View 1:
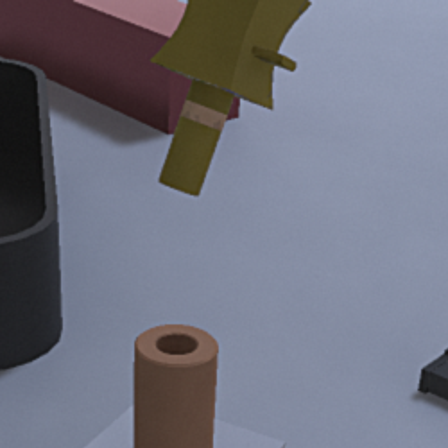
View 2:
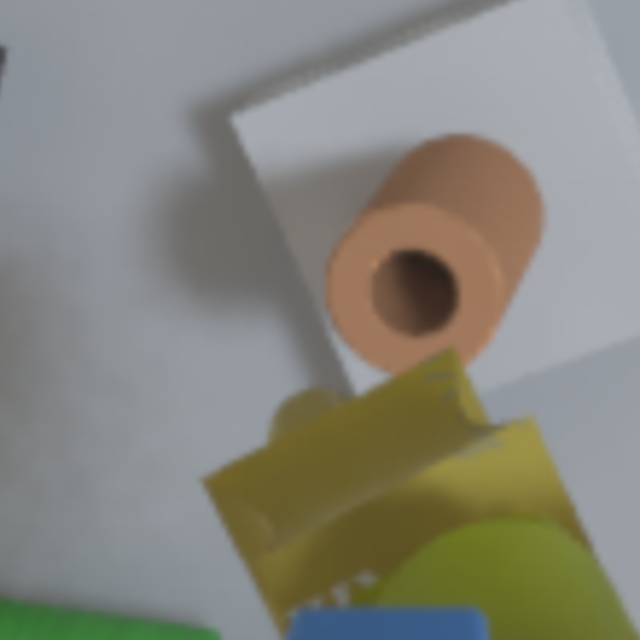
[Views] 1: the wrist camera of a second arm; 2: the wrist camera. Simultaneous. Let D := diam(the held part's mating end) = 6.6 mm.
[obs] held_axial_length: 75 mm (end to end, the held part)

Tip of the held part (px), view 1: [178, 189]
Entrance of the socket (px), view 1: [176, 343]
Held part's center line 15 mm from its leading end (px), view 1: [212, 90]
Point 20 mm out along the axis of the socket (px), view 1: [179, 232]
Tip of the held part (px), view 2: [314, 432]
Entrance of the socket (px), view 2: [412, 293]
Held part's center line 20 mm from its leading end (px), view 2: [388, 521]
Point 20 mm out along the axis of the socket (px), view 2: [362, 374]
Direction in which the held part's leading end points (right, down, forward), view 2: [-0.24, -0.24, 0.94]
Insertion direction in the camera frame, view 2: [0.19, -0.30, 0.93]
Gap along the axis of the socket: 28.0 mm
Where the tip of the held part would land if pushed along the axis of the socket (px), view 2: [390, 312]
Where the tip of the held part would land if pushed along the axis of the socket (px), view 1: [173, 350]
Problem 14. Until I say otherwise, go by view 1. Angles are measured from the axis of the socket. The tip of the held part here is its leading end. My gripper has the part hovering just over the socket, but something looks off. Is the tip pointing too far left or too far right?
Too far left.
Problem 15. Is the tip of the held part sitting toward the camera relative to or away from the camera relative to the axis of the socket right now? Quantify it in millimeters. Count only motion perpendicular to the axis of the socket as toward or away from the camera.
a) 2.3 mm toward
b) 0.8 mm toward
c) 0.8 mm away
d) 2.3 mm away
a
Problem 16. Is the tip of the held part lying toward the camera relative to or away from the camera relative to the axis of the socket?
Toward
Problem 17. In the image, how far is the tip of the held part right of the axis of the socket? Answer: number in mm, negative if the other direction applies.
-0.4
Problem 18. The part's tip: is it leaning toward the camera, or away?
toward
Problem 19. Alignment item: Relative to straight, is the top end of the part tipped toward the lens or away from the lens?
The top end is tipped 18.4° away from the lens.
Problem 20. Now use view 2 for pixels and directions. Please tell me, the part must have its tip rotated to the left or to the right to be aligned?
To the right.
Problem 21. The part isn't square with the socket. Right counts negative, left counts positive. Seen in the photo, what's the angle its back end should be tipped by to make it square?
25.2°
